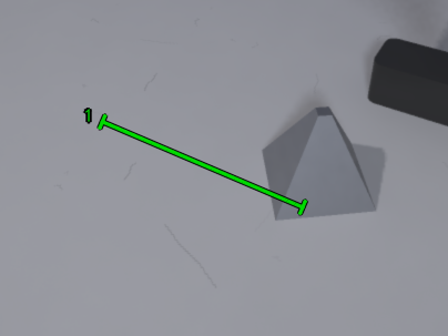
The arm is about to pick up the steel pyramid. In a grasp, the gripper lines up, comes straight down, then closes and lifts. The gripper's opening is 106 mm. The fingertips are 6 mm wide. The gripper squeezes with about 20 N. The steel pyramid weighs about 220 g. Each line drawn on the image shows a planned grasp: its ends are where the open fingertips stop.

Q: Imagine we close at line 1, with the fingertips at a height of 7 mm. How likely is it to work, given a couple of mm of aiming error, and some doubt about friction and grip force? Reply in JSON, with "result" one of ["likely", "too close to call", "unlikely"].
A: {"result": "unlikely"}
